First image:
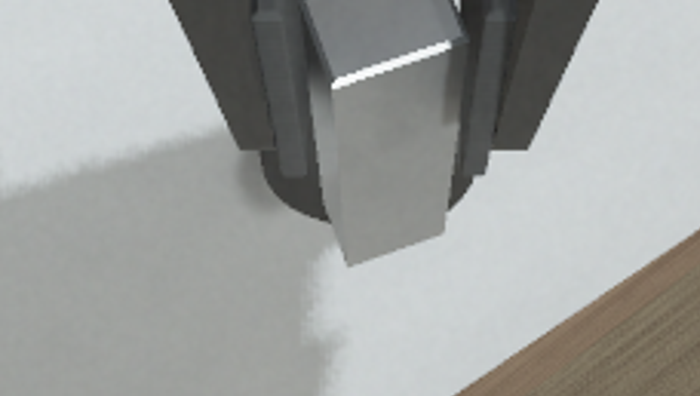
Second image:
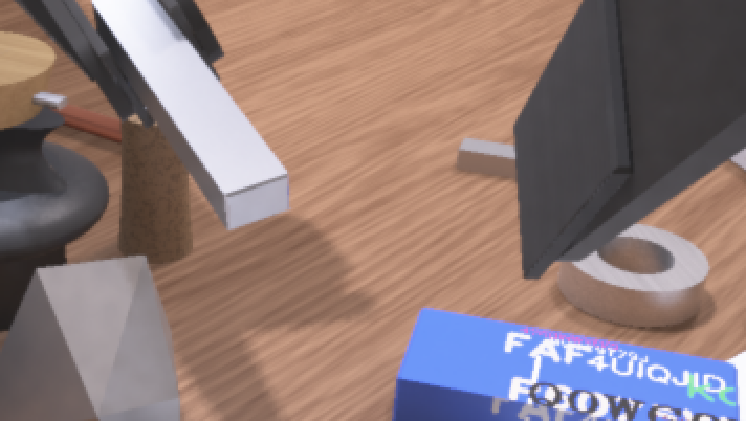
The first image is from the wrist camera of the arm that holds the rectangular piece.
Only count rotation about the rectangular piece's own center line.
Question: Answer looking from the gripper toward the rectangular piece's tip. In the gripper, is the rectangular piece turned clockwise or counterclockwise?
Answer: Counterclockwise

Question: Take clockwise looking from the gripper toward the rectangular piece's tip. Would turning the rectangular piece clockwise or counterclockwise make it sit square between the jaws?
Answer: Clockwise

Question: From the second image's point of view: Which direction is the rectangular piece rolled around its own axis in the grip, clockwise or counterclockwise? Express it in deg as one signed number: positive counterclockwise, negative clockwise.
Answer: -20
